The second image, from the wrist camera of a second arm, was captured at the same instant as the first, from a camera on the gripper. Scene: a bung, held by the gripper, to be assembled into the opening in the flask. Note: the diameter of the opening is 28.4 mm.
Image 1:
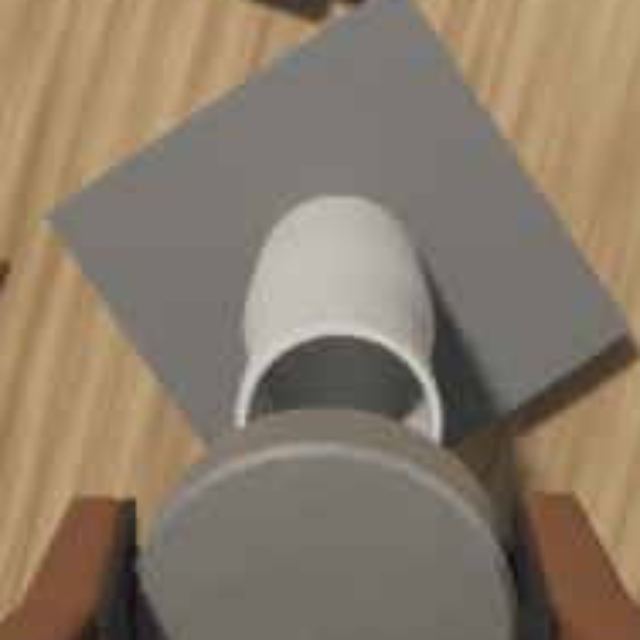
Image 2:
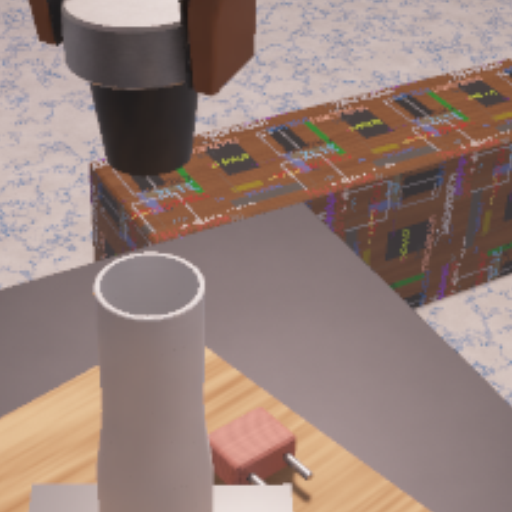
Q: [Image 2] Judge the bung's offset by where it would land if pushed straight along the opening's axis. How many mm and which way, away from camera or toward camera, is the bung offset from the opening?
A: 1 mm away from the camera.
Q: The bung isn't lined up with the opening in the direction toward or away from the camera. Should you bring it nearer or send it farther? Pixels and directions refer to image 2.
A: Nearer
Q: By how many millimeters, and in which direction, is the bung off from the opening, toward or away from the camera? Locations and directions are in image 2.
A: 1 mm away from the camera
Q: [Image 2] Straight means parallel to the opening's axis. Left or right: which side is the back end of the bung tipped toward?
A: Left
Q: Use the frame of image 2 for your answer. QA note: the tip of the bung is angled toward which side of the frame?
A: Right
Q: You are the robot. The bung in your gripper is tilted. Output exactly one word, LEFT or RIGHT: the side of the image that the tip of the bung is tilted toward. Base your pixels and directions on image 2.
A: RIGHT
